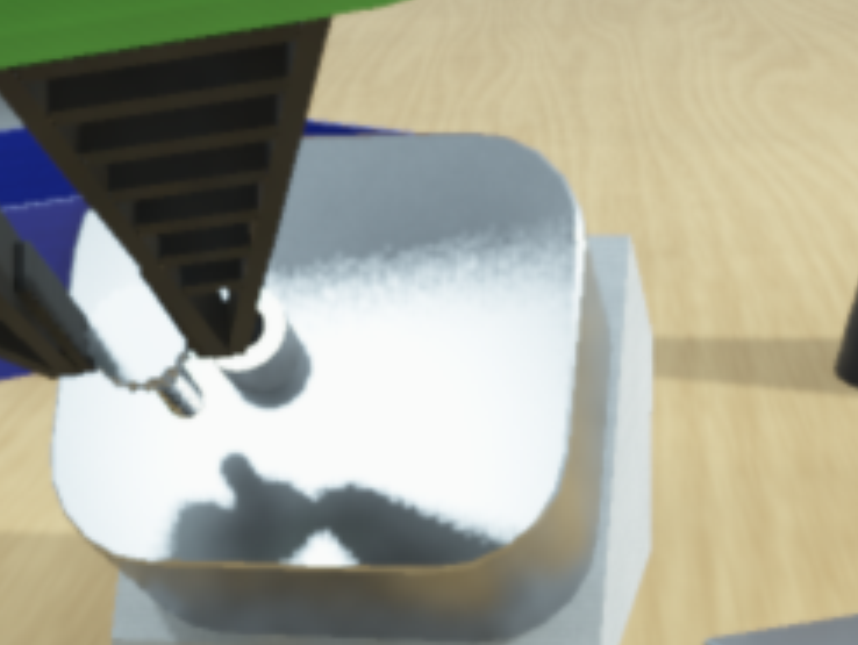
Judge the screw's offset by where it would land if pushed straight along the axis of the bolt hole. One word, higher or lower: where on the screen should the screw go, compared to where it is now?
higher

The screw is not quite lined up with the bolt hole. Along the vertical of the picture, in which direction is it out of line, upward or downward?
Downward

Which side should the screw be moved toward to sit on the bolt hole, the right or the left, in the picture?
right
